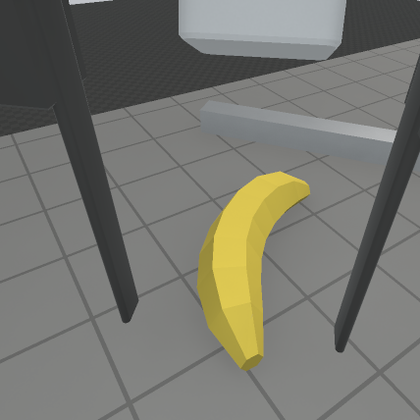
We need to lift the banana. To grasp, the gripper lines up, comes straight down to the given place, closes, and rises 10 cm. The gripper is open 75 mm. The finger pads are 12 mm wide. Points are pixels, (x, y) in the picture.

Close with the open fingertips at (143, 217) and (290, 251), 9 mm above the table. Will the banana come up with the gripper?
Yes.
